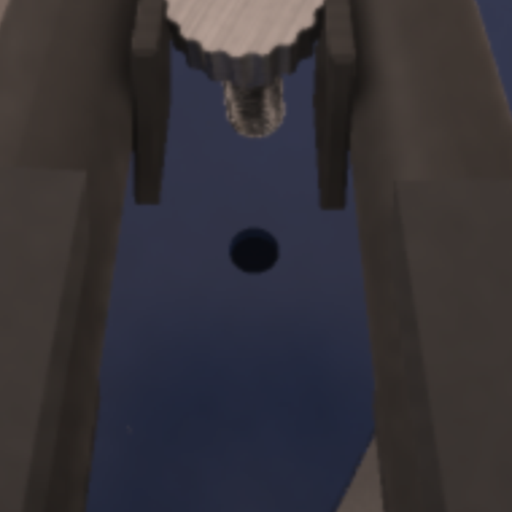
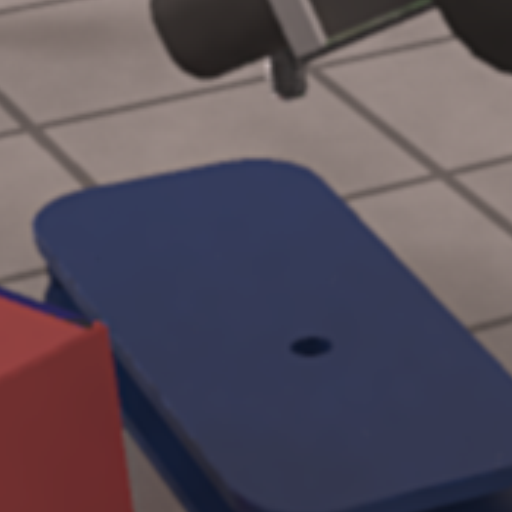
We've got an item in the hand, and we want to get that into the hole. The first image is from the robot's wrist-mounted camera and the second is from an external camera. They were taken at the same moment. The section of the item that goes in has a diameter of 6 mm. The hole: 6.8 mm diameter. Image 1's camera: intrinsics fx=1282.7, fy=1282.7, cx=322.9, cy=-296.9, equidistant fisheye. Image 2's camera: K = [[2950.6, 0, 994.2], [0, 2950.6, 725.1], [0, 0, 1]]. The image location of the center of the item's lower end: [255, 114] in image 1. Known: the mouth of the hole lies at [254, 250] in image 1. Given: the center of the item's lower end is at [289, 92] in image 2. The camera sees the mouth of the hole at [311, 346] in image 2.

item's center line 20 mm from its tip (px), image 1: [246, 19]
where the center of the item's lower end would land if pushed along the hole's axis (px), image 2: [314, 346]
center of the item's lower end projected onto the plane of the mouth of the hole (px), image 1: [256, 253]
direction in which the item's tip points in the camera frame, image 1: [0.00, 0.69, 0.72]
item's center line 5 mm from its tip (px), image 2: [285, 62]
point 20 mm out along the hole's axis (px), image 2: [299, 233]
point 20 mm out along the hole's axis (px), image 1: [253, 195]
